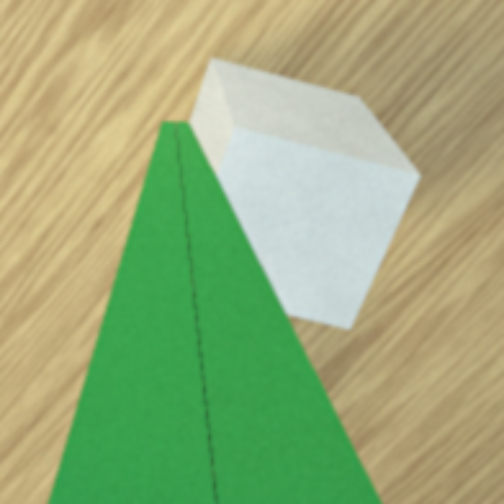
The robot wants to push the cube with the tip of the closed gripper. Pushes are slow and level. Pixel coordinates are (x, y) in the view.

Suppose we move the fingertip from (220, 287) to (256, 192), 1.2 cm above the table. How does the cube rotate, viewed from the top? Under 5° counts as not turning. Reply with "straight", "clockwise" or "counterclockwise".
straight
